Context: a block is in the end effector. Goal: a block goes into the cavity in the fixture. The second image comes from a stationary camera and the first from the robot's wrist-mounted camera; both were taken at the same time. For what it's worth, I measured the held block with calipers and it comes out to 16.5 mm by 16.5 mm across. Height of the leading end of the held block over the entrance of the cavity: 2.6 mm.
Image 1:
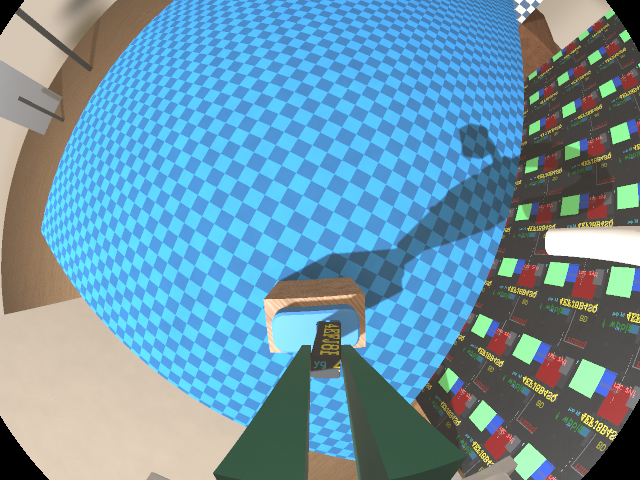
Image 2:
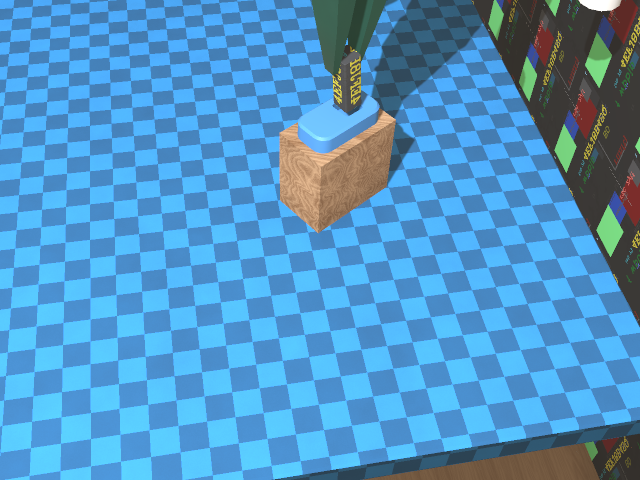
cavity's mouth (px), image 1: (328, 331)
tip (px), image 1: (329, 331)
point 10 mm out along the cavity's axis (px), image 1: (329, 336)
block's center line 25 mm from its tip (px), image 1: (327, 346)
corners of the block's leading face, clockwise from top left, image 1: (318, 321), (341, 321), (340, 341), (318, 340)
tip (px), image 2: (347, 103)
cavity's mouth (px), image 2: (347, 106)
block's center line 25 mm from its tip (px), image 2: (346, 79)
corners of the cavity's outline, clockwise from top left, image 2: (331, 105), (347, 95), (363, 107), (347, 117)
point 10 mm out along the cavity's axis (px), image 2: (348, 96)
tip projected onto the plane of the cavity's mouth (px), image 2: (347, 105)
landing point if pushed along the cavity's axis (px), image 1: (329, 330)

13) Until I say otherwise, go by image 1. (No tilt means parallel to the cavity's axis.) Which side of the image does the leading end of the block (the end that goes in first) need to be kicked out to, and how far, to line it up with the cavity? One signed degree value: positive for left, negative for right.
6°

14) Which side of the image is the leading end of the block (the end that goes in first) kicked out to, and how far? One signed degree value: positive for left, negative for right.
-6°

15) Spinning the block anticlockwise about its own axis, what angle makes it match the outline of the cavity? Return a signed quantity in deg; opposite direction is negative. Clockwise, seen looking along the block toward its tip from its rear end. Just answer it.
4

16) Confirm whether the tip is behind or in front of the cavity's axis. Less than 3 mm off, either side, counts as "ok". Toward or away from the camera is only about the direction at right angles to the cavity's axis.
ok

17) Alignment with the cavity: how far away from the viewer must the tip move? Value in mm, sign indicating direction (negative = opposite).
0.8

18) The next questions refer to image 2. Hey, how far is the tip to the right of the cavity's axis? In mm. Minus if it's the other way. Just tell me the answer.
-0.2

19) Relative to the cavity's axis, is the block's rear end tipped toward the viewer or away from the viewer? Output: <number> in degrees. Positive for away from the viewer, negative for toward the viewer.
-5
